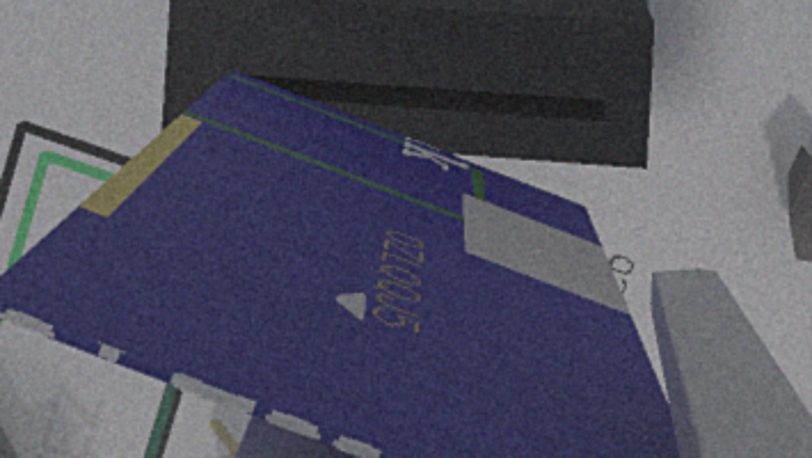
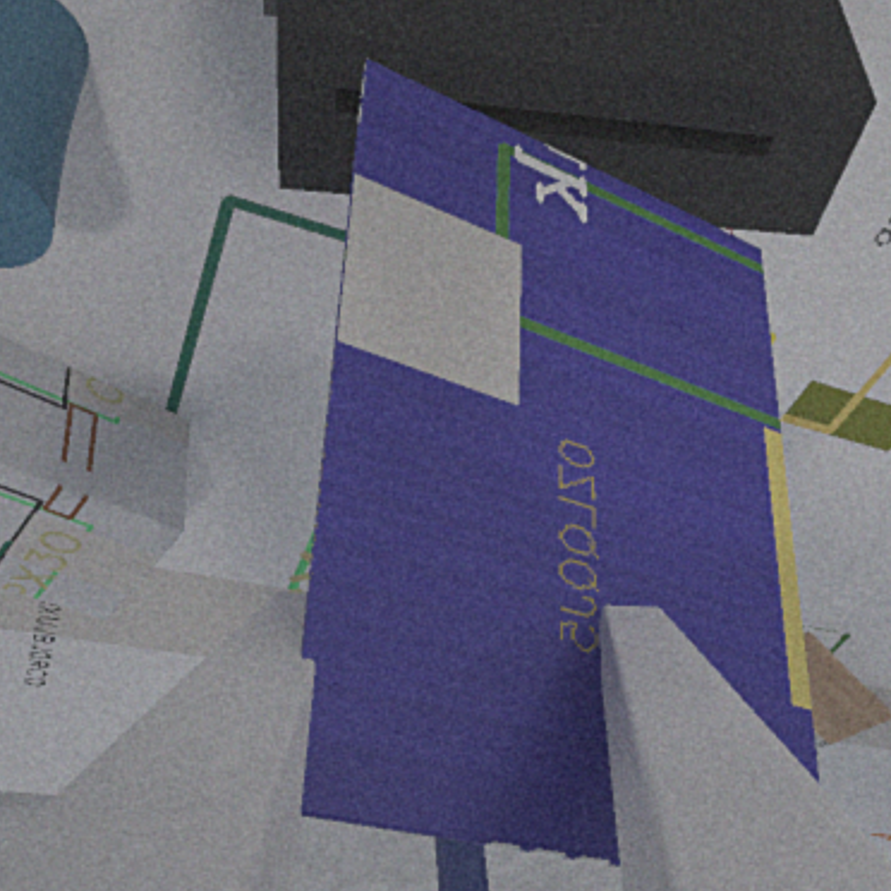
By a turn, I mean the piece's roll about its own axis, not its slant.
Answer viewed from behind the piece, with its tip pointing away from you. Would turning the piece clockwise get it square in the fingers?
No
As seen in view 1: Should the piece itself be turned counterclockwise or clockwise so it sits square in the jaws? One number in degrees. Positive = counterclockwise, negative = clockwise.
24.5
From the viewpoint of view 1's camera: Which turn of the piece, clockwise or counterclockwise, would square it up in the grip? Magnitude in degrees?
Counterclockwise, 24.5°
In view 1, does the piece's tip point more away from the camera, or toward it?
Away
